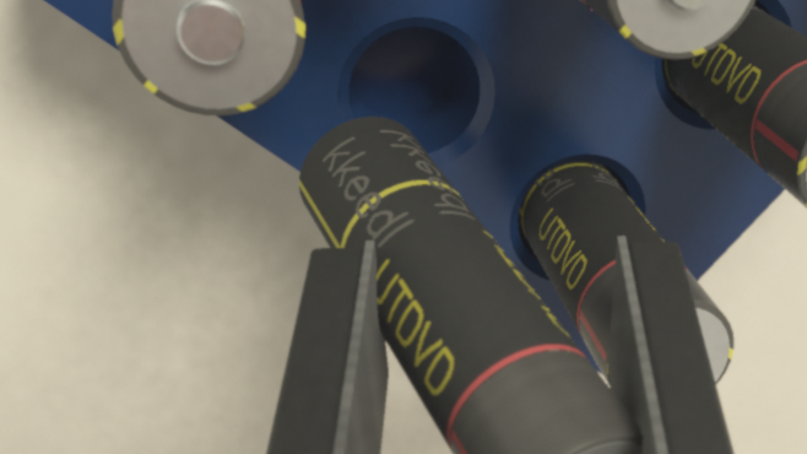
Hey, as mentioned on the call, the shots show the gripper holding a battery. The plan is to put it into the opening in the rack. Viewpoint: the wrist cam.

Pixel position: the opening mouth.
(417, 96)
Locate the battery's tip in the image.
(360, 171)
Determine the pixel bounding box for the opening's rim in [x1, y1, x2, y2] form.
[350, 30, 482, 159]
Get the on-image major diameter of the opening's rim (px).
133
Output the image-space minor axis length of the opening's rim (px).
128
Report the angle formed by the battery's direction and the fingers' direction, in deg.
26
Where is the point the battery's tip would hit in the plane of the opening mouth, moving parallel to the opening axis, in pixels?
(350, 138)
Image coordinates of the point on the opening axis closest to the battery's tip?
(432, 127)
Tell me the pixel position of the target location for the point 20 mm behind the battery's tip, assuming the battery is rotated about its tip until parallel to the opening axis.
(384, 253)
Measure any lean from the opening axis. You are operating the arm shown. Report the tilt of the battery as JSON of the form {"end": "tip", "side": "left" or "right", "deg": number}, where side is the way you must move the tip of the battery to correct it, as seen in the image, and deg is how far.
{"end": "tip", "side": "right", "deg": 10}
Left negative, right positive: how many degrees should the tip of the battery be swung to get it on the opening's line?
10°
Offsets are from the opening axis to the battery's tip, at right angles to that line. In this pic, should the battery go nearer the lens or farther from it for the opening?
Nearer
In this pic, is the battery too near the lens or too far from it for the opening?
Too far
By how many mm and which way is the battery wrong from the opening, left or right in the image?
9.2 mm left
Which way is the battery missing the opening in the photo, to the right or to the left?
It's missing it to the left.
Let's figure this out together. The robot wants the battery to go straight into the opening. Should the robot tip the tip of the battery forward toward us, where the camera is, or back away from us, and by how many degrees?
Back away from us, 15 degrees.
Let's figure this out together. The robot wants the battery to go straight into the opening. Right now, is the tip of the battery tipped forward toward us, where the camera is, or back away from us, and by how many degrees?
Forward toward us, 15 degrees.
